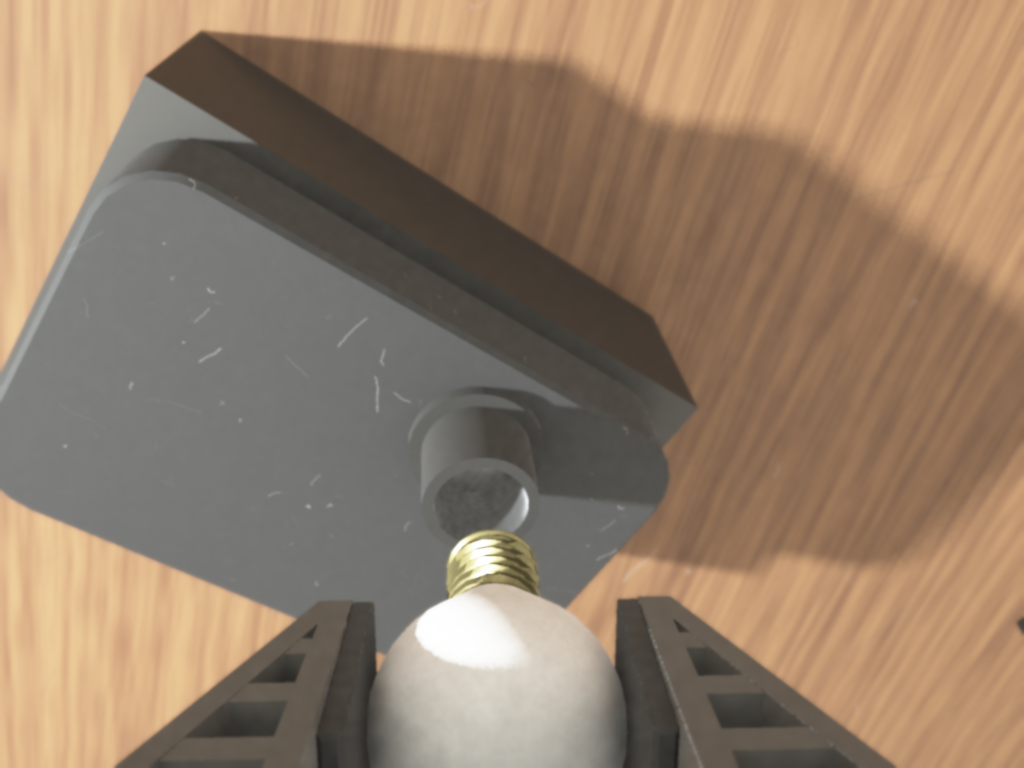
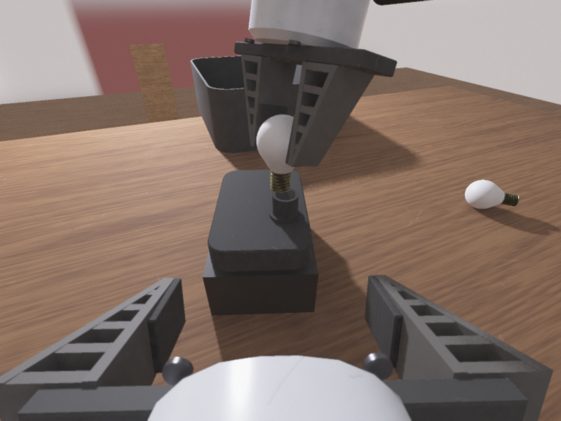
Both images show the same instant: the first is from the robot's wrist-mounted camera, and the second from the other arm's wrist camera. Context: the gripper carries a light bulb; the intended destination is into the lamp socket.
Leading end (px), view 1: (492, 564)
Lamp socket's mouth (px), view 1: (481, 506)
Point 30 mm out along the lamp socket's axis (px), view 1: (496, 678)
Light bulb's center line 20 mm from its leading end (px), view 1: (495, 670)
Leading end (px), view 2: (280, 188)
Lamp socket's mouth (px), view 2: (285, 194)
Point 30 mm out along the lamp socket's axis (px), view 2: (286, 147)
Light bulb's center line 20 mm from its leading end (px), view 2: (281, 155)
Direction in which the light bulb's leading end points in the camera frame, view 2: [-0.05, 0.86, 0.51]
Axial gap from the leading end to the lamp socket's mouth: 6.2 mm
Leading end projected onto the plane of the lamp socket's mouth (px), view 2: (280, 197)
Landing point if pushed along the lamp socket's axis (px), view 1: (489, 534)

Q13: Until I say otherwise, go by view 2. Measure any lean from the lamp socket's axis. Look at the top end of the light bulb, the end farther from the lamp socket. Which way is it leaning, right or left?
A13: Right

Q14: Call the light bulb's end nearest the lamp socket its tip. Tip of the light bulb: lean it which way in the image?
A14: Right

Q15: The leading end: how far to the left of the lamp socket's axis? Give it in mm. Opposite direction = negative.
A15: 3.2

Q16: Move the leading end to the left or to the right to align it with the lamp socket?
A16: Right

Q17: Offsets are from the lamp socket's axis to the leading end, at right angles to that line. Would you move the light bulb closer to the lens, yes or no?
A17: No

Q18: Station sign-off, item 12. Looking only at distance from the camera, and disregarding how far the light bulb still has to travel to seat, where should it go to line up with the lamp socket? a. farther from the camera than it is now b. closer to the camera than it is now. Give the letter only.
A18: a

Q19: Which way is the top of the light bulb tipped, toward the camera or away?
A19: away

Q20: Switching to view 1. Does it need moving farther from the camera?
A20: No.

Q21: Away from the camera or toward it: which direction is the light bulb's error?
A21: Away from the camera.
